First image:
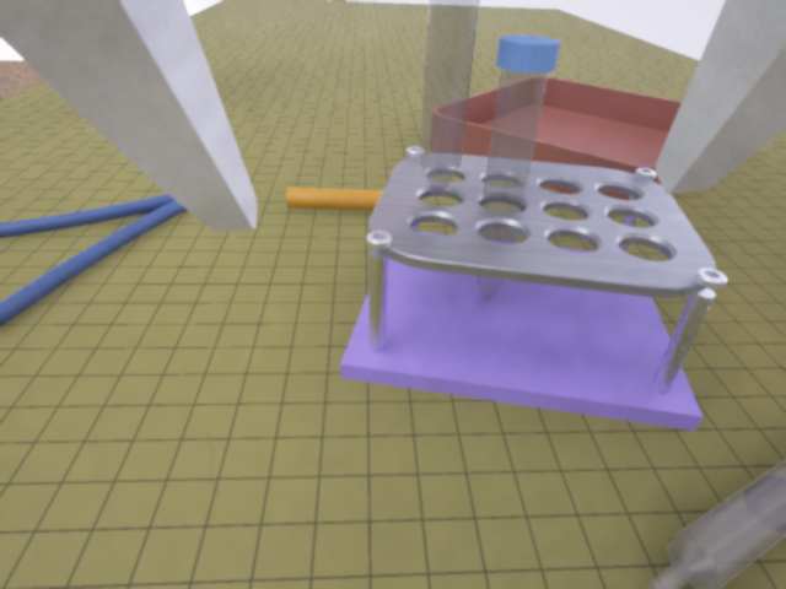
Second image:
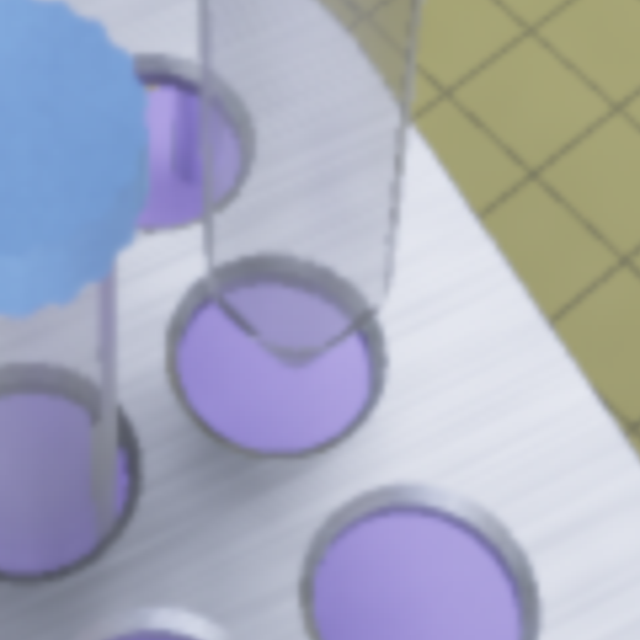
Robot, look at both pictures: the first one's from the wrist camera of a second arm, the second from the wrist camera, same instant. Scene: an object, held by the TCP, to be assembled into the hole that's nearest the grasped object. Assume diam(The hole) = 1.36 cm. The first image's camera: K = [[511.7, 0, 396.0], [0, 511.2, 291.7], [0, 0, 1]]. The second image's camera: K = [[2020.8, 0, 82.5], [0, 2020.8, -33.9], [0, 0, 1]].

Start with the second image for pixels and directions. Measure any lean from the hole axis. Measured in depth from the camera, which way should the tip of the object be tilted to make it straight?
Away from the camera

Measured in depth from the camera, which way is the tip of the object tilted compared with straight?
Toward the camera

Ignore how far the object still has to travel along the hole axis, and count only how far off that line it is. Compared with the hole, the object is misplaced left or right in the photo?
Right

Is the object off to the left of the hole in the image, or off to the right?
It's off to the right.

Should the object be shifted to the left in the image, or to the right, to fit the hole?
It should be shifted to the left.

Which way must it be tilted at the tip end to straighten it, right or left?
left
